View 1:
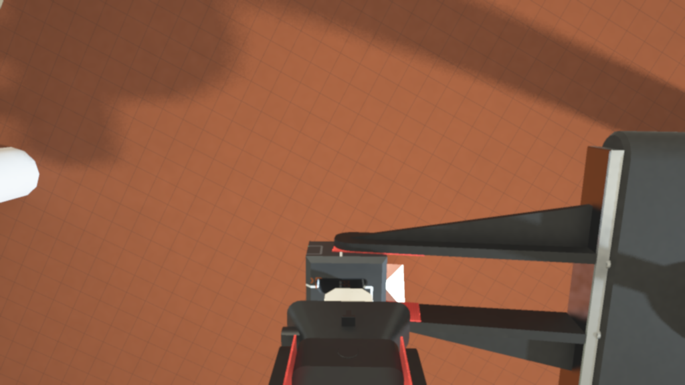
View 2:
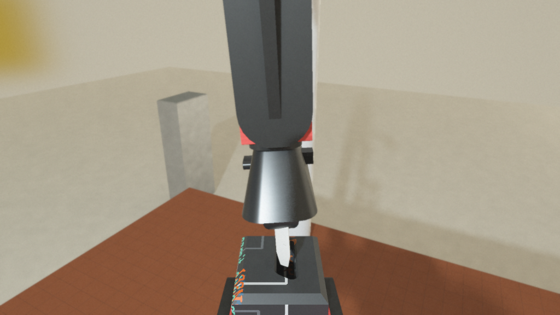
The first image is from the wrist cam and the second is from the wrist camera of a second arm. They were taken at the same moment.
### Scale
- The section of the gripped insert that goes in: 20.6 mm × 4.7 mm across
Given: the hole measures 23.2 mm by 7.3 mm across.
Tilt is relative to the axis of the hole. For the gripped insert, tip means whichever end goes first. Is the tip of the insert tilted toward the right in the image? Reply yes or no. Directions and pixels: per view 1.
yes
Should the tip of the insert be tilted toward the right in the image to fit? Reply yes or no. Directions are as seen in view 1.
no
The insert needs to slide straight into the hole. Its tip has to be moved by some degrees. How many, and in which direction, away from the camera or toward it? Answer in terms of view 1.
3 degrees, away from the camera.
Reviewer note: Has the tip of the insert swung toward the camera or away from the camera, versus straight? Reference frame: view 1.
The tip has swung 3° toward the camera.
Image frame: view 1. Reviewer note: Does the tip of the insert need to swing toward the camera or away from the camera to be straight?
The tip needs to swing 3° away from the camera.
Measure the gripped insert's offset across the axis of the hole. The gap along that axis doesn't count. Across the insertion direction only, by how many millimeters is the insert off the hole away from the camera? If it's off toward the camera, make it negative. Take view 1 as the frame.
+0.9 mm
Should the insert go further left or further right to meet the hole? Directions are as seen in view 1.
left
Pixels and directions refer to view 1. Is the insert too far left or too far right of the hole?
right
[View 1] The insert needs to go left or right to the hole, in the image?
Left
